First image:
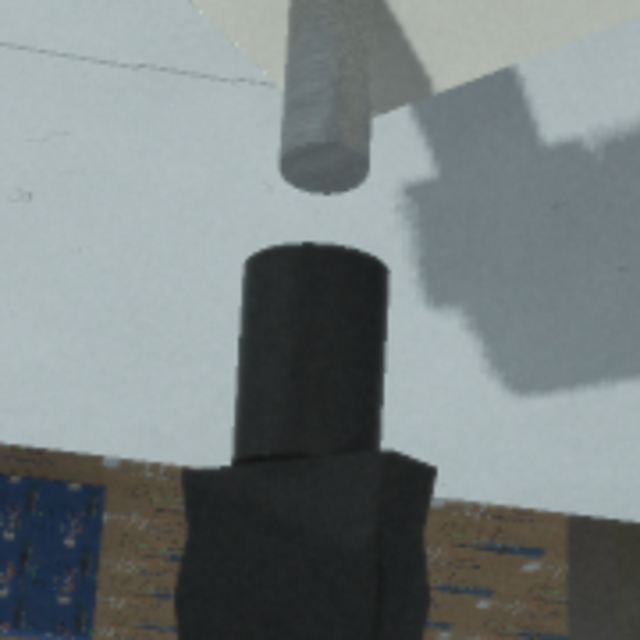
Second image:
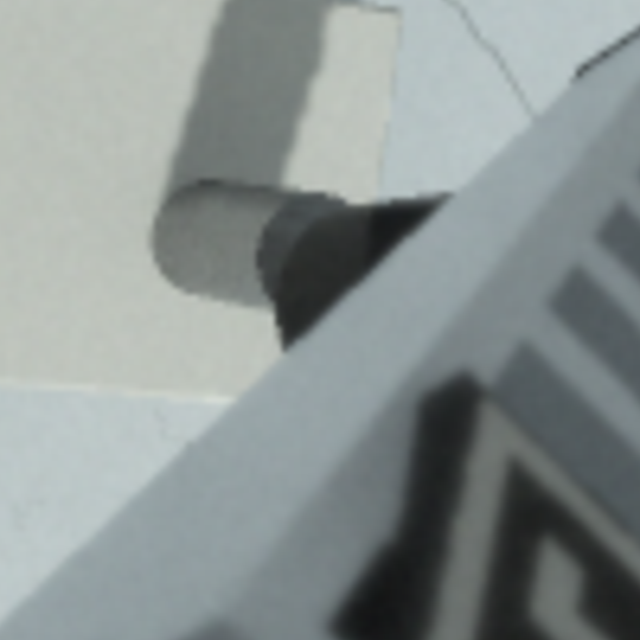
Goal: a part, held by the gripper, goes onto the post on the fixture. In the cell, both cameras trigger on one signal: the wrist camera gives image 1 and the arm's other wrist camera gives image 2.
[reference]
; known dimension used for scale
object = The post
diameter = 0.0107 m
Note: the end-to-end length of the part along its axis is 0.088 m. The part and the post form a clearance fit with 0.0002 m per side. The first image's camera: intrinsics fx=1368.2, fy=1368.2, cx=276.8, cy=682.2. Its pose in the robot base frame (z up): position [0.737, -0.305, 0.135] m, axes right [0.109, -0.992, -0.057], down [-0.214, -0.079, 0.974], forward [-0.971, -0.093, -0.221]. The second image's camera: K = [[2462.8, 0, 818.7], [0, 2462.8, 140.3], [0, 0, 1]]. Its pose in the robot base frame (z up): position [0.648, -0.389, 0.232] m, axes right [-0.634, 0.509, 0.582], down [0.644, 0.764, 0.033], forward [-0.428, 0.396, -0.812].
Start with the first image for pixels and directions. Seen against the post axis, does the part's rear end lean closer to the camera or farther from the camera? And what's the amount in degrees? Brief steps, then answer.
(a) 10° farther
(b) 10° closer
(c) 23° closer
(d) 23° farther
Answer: Leading end at [316, 269]
30 mm back along its center line: [302, 532]
If it were straight, that would be at [302, 520]
The difference has a component of 15.5 px farther from the camera
At about 3.03 px/mm, that's 15.5 / 3.03 = 5.1 mm
Its rear end leans asin(5.1 / 30) = 10° that way, so its leading end points closer to the camera
Final answer: a
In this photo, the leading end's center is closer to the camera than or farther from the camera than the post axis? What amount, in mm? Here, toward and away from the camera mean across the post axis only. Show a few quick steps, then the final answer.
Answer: The first image: leading end at [316, 269], post at [324, 168]
The second image: leading end at [367, 310], post at [317, 256]
Let g be the gap along the axis, d the offset away from the first image's camera, and s the offset to the right in the first image
s ≈ -0.2 mm
In the first image it looks 10.6 mm out along the axis: 0.83 g + 0.55 d = 10.6
In the second image it looks 3.4 mm across the axis (down is positive): -0.84 d - 0.55 s = 3.4
Solving: g = 15.4 mm, d = -3.9 mm
Final answer: Closer, 3.9 mm
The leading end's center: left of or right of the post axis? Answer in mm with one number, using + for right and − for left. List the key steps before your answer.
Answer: Leading end at [316, 269], post at [324, 168]
Gap along the axis ≈ 15.4 mm
Pushed straight on, it lands at [323, 148]
Its miss has a component of 1.7 px left
Scale that way ≈ 8.54 px/mm
Offset = 1.7 / 8.54 = 0.2 mm
Final answer: -0.2
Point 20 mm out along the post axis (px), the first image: [315, 323]
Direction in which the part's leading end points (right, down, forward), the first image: [0.06, -1.00, 0.05]
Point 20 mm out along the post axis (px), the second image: [425, 275]
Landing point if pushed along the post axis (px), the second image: [287, 293]
